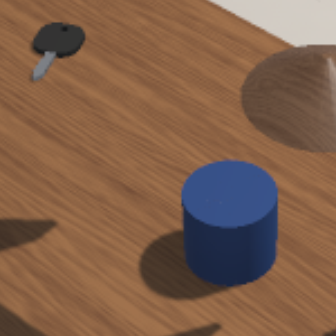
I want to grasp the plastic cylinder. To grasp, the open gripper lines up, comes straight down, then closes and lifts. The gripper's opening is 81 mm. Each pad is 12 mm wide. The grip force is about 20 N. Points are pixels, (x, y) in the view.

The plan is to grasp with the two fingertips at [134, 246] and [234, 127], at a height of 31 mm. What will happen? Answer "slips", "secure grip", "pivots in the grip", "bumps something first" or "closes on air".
slips
